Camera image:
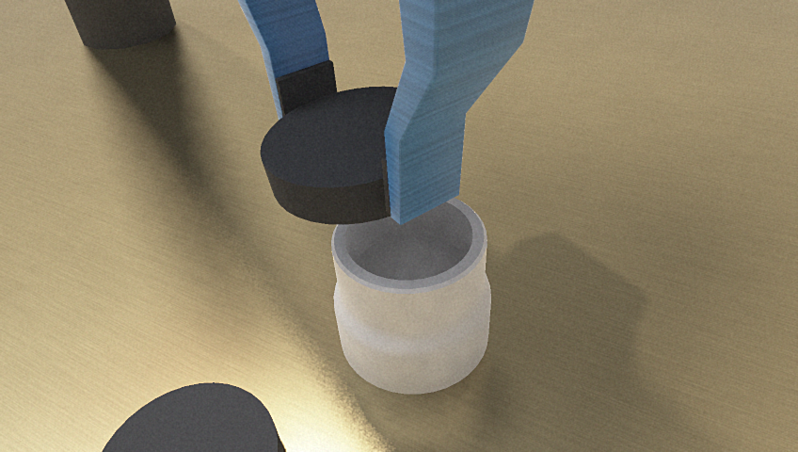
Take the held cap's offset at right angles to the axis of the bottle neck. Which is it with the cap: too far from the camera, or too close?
Too far from the camera, 3.6 mm.
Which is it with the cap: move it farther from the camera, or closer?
Move it closer to the camera, 3.6 mm.
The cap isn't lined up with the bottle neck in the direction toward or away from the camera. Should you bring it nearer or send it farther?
Nearer
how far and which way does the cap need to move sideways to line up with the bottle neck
12.8 mm right
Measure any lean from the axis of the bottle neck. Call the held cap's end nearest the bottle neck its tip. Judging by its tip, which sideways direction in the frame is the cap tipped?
Right
